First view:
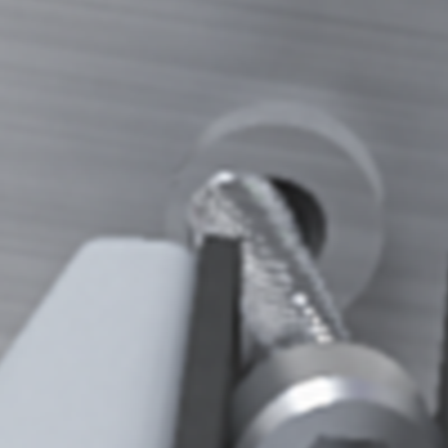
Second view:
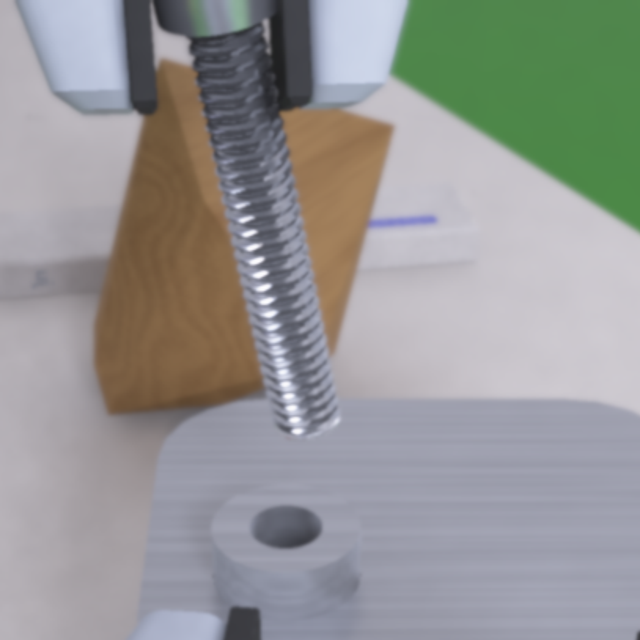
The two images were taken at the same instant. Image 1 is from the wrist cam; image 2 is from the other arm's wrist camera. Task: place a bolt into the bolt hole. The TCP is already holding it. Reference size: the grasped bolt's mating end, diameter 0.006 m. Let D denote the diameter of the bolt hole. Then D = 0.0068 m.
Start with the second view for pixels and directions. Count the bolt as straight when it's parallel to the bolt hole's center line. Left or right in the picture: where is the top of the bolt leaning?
Left

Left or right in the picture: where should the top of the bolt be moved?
Right

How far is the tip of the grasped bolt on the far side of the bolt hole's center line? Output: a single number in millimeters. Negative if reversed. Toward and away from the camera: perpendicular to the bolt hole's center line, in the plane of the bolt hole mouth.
-4.2

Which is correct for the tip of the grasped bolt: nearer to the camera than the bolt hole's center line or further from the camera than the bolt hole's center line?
nearer

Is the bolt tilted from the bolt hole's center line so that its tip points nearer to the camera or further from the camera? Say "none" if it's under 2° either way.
none

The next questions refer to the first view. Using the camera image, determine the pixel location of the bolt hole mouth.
[274, 229]

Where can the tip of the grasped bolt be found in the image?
[236, 220]

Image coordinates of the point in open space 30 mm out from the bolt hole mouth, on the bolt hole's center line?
[246, 386]

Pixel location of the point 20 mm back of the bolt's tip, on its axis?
[278, 328]

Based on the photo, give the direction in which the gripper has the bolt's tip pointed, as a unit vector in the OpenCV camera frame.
[-0.13, -0.27, 0.95]

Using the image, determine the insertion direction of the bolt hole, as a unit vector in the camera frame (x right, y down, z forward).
[0.04, -0.27, 0.96]

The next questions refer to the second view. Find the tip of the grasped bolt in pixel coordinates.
[308, 422]

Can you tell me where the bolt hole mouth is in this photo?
[286, 526]

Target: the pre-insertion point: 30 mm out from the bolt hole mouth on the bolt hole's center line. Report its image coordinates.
[279, 230]

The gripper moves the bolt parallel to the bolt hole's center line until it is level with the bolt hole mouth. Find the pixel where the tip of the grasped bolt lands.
[309, 553]

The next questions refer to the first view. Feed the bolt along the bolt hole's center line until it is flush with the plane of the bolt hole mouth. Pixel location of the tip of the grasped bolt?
[250, 160]

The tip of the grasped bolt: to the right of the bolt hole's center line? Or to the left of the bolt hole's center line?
left

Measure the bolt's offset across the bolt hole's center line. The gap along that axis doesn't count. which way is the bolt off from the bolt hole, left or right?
left
